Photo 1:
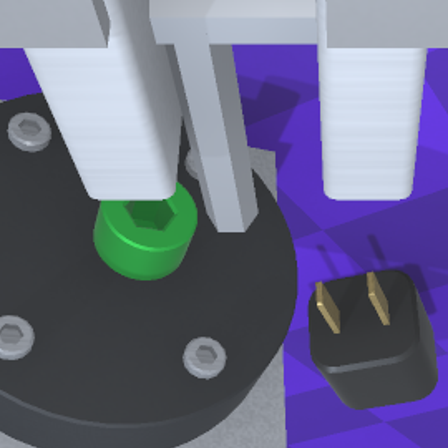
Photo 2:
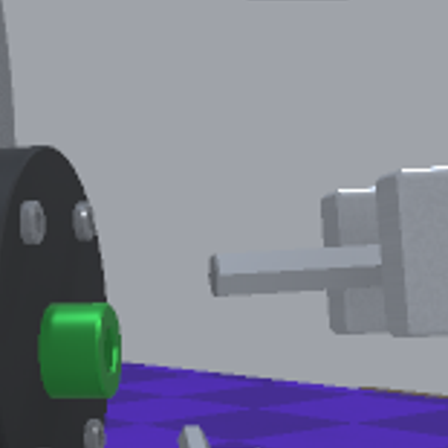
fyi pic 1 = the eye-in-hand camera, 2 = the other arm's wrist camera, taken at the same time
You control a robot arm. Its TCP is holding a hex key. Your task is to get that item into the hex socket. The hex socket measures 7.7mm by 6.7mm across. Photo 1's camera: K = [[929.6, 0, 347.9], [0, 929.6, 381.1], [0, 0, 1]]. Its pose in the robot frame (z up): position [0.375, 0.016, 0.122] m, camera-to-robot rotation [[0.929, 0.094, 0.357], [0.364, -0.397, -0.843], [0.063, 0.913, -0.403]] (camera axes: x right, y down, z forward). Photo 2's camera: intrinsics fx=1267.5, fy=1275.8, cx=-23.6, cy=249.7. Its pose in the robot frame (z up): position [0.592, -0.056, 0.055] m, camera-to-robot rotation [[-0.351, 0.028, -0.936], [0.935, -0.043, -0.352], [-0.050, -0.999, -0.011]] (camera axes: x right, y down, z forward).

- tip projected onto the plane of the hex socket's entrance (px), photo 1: [202, 279]
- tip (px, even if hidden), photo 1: [232, 214]
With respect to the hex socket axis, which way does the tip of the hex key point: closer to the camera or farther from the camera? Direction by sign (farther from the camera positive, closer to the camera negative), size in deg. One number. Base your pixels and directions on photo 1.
7
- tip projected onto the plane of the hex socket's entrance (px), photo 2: [93, 280]
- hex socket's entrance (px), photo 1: [150, 208]
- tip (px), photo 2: [212, 275]
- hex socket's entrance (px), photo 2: [110, 350]
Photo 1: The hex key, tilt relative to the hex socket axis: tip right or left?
right
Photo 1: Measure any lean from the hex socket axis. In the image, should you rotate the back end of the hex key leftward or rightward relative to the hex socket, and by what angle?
Rightward, 20°
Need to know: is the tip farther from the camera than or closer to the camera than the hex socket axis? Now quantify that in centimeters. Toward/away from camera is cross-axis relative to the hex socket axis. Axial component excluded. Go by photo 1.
closer, 0.86 cm
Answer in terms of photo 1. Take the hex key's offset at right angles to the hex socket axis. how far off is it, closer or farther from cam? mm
closer, 8.6 mm
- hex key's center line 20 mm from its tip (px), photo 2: [346, 267]
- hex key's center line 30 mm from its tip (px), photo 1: [201, 61]
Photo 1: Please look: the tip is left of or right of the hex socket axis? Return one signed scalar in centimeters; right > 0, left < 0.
1.13
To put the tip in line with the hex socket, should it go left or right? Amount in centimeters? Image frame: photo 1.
left, 1.13 cm
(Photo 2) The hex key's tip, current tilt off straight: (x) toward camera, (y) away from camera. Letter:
x
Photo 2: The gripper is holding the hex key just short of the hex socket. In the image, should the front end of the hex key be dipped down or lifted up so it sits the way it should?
up
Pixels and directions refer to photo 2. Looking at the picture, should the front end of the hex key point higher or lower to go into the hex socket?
higher
